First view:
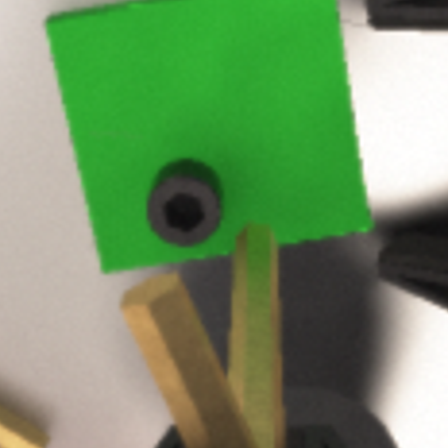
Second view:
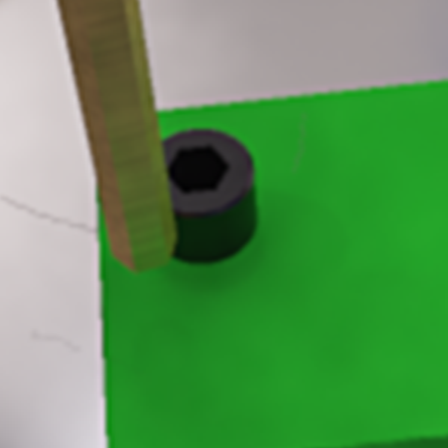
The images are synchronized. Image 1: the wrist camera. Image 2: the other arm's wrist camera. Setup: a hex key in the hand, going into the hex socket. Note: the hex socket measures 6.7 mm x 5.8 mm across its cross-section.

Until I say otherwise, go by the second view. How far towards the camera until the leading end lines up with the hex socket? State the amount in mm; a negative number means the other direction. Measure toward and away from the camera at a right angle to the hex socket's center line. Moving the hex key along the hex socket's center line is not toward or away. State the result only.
-9.5

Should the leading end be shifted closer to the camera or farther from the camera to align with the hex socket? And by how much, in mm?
Farther, 9.5 mm

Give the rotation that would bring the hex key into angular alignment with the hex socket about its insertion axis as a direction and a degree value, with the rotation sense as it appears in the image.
clockwise 12 deg

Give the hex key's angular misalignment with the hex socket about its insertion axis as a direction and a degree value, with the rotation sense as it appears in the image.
anticlockwise 12 deg
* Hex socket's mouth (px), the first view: (184, 212)
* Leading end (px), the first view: (256, 239)
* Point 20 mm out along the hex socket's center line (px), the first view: (176, 264)
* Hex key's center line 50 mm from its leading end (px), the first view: (255, 405)
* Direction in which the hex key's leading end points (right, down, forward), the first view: [0.01, -0.31, 0.95]
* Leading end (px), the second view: (144, 248)
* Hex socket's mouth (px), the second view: (197, 169)
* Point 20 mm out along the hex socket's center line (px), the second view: (179, 28)
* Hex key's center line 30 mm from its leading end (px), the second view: (102, 23)
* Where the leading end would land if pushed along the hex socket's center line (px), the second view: (146, 257)
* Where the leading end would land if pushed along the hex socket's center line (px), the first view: (256, 235)

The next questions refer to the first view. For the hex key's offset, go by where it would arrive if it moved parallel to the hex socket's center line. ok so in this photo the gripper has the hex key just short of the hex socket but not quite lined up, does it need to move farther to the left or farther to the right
farther to the left
